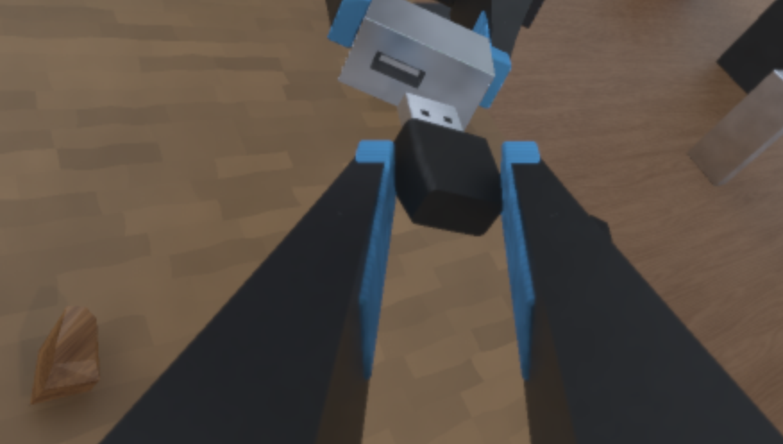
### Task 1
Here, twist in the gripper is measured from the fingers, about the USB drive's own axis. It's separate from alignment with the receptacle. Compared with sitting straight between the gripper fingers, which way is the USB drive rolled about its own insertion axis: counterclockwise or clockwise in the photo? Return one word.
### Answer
clockwise
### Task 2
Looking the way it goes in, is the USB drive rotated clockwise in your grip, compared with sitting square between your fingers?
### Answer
Yes
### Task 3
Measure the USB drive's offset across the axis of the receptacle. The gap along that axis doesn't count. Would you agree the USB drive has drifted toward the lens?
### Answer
No
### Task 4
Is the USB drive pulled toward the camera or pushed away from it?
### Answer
pushed
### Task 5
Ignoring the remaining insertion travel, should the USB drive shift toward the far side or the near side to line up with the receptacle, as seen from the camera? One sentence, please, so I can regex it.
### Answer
It should shift toward the near side.
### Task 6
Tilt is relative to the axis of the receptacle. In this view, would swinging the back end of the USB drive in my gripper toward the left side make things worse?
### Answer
No
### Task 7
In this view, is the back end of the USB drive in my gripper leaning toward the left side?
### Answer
No
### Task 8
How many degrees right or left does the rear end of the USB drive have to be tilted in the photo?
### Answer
14° left.
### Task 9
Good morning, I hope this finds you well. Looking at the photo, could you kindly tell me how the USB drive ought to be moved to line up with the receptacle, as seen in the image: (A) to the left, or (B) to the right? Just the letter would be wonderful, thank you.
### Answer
A
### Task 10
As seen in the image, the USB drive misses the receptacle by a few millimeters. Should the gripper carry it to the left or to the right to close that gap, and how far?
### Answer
To the left, 7.3 mm
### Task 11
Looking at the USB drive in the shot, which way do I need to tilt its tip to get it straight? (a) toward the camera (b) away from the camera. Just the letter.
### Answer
b
